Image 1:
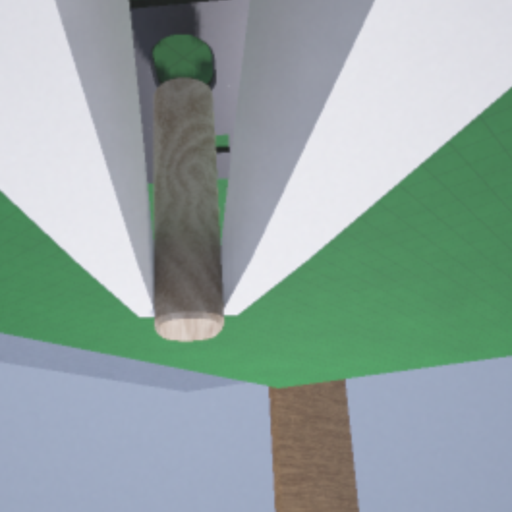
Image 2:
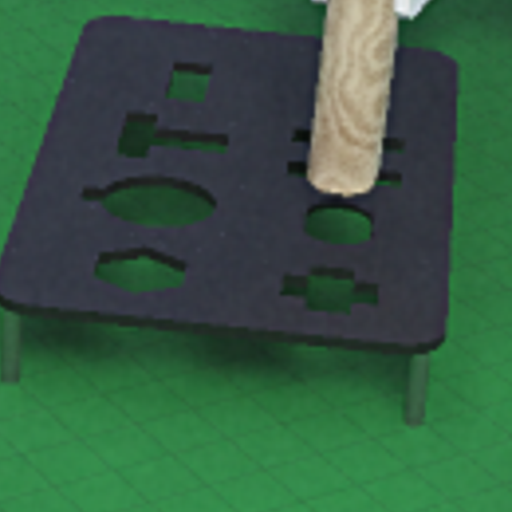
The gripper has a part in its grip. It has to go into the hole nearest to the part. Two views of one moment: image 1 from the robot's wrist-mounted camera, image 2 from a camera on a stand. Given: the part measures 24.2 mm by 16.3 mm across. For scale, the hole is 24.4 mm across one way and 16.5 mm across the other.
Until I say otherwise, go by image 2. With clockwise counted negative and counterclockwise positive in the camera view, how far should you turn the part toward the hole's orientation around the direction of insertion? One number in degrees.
+7.2°
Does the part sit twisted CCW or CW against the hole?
It sits twisted 7.2° CW.
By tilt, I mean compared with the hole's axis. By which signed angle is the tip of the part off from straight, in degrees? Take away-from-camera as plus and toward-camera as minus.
+1.5°
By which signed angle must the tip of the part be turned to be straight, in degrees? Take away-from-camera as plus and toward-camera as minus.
-1.5°
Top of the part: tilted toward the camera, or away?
Toward
